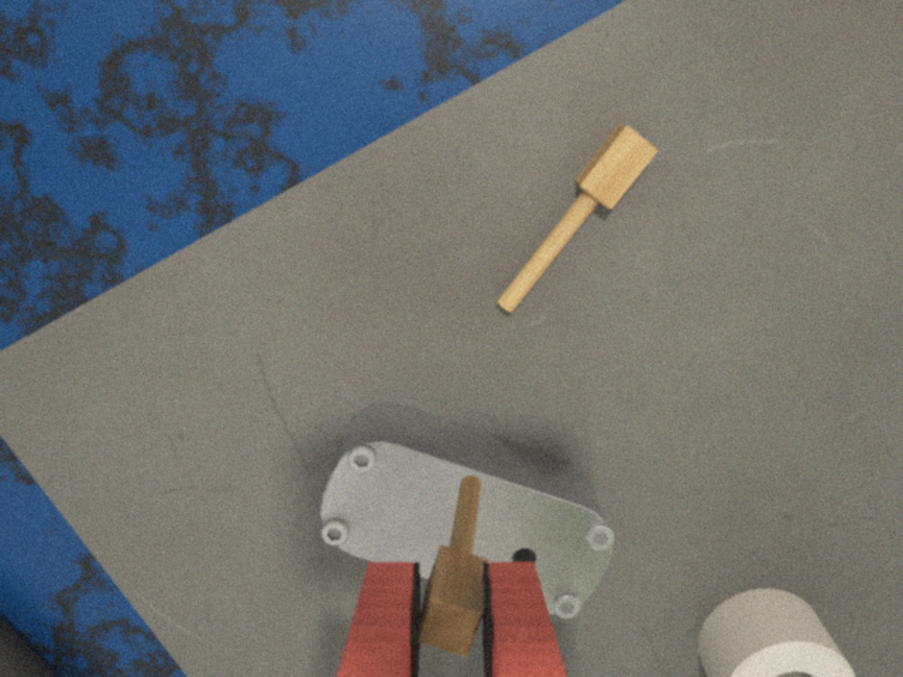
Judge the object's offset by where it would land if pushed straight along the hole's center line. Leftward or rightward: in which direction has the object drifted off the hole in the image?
Leftward
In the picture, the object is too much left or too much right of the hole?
Too much left
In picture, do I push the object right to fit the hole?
Yes
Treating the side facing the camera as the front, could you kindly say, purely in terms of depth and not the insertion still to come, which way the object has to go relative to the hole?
Toward the back
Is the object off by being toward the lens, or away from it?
Toward the lens, 26.5 mm.
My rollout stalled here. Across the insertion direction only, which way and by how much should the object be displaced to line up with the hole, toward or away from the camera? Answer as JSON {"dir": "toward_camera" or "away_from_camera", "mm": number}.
{"dir": "away_from_camera", "mm": 26.5}
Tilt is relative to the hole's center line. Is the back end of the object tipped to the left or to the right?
left
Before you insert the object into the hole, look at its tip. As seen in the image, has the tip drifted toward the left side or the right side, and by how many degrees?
The right side, 5.3 degrees
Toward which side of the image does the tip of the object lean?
Right
